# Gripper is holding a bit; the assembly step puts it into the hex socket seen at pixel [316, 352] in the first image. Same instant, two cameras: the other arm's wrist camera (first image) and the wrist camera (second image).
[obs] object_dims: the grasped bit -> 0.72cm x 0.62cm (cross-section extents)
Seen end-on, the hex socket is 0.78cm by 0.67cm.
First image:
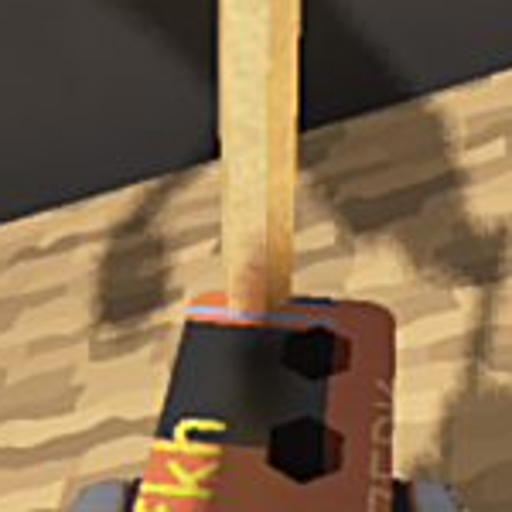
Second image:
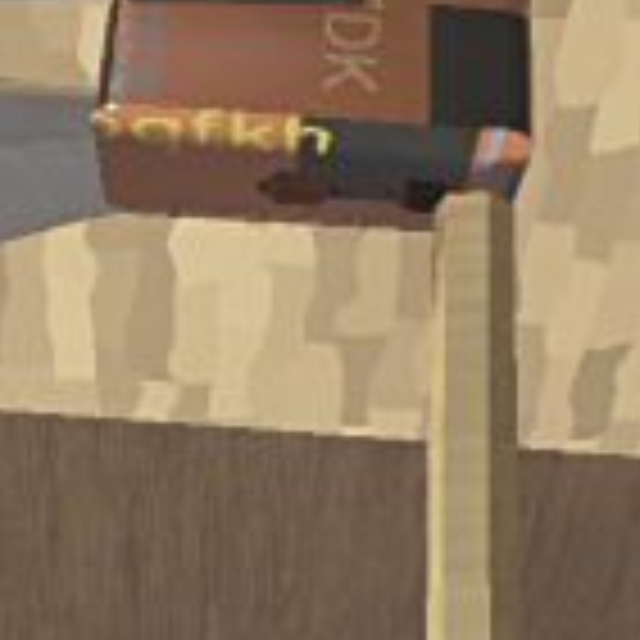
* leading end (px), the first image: (257, 295)
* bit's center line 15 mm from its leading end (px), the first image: (257, 168)
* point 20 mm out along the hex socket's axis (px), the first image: (322, 182)
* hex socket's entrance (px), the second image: (427, 196)
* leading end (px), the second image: (473, 205)
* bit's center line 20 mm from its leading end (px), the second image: (473, 428)
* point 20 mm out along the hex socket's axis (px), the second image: (424, 408)
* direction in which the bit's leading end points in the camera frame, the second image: [-0.01, -0.88, 0.48]
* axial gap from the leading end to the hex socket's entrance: 4 mm
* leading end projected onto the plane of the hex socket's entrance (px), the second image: (473, 168)
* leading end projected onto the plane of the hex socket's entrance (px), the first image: (256, 323)
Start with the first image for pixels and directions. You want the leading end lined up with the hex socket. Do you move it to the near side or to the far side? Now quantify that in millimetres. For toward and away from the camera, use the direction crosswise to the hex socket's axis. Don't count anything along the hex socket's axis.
near side, 4 mm
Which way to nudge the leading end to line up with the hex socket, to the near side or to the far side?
near side
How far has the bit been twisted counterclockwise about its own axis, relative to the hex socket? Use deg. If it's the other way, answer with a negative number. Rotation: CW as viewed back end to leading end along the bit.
19
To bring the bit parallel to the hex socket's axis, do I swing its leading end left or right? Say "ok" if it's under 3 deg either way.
ok
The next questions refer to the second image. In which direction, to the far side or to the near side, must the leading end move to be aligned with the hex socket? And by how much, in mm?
far side, 6 mm
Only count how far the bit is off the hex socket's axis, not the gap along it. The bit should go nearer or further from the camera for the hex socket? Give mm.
Further, 6 mm.
